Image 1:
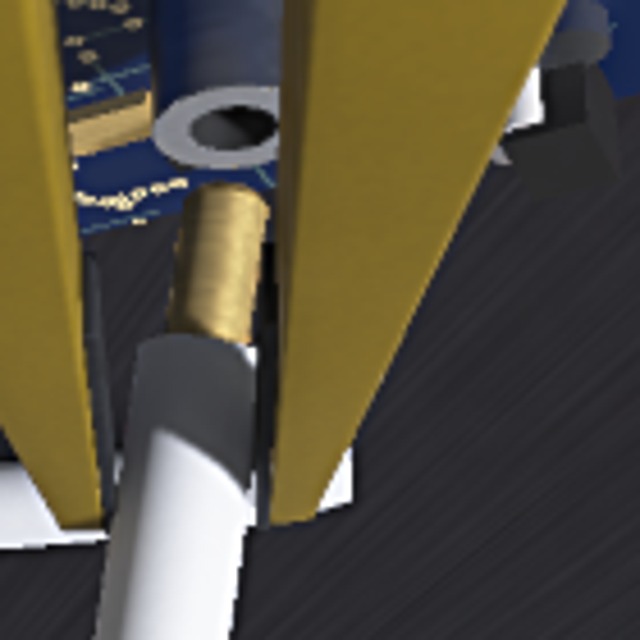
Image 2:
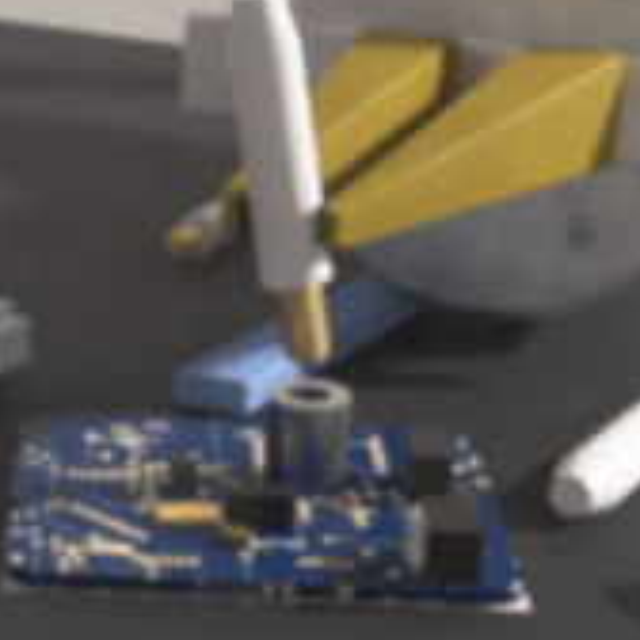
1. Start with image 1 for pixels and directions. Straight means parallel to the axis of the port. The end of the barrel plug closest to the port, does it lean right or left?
It leans right.
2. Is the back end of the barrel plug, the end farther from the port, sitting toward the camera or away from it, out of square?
Away from it
